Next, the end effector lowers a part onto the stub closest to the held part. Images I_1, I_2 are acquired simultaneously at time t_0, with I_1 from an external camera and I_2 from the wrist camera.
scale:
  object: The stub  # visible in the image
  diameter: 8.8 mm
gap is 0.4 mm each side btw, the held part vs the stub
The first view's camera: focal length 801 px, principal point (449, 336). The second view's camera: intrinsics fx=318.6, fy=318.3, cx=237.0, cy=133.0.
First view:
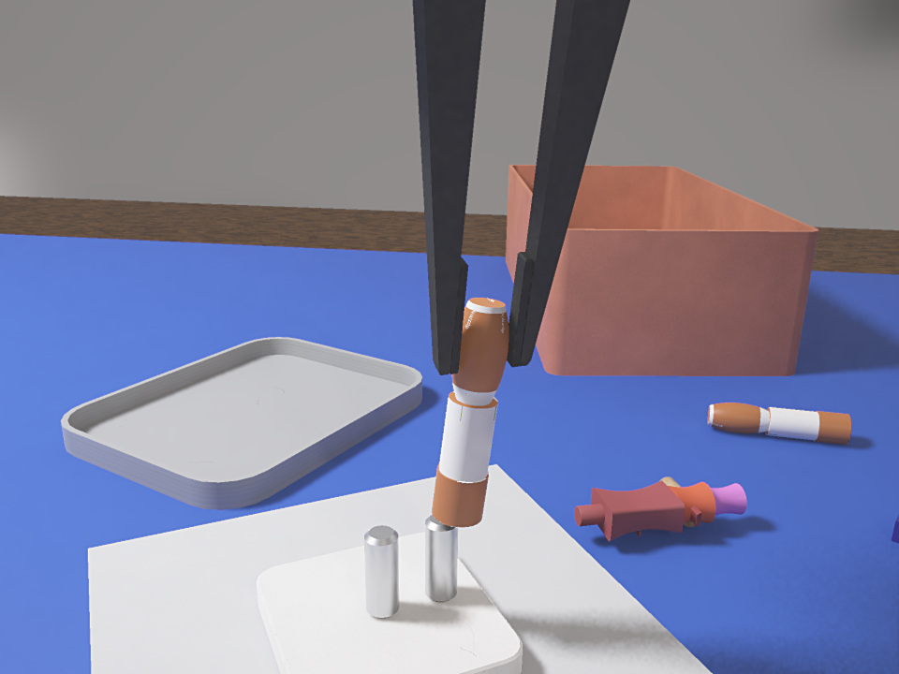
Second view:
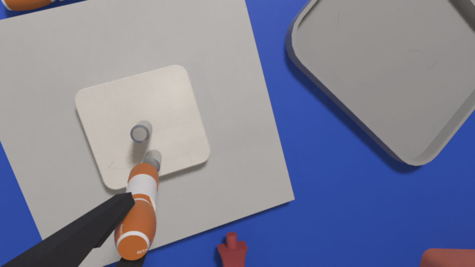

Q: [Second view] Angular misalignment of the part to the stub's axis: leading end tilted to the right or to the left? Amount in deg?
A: left, 3°
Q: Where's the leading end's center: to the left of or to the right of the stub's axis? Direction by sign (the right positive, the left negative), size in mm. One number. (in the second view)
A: -1.7
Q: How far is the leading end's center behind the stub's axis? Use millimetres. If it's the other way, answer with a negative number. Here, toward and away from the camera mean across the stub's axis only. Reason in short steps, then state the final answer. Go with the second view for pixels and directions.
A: The second view: leading end at (144, 176), stub at (150, 167)
The first view: leading end at (456, 514), stub at (441, 518)
Let g be the gap along the axis, d the offset away from the second view's camera, and s the offset to the right in the second view
s ≈ -1.7 mm
In the second view it looks 4.8 mm out along the axis: 0.25 g + 0.97 d + 0.02 s = 4.8
In the first view it looks 0.9 mm out along the axis: 0.85 g - 0.1 d + 0.52 s = 0.9
Solving: g = 2.6 mm, d = 4.3 mm
Final answer: 4.3
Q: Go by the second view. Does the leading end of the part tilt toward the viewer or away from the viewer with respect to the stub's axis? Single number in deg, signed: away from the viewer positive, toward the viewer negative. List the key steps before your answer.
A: If it were straight, the part would be seen about 16° from end-on
It's seen about 22° from end-on
Its rear end leans 22 - 16 = 6° away from the viewer, so its leading end points toward the viewer
Final answer: -6
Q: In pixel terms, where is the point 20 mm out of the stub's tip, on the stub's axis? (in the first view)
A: (442, 450)
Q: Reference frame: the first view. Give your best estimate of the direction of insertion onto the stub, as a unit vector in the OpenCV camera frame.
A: [-0.01, 0.94, 0.33]
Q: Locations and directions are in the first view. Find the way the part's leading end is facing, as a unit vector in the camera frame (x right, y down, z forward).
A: [-0.12, 0.95, 0.29]
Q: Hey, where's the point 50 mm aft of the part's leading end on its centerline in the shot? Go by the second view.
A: (134, 234)
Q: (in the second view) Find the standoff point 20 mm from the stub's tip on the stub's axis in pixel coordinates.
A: (147, 178)
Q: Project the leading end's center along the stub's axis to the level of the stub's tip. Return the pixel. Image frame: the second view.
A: (144, 174)
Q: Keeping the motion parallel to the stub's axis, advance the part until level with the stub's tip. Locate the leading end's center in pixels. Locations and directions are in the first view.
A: (456, 523)
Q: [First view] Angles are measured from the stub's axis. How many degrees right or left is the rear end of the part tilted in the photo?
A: 6° right.
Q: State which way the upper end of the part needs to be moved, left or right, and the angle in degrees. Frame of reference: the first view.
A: Left, 6 degrees
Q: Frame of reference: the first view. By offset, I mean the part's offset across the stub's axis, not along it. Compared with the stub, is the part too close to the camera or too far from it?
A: Too close
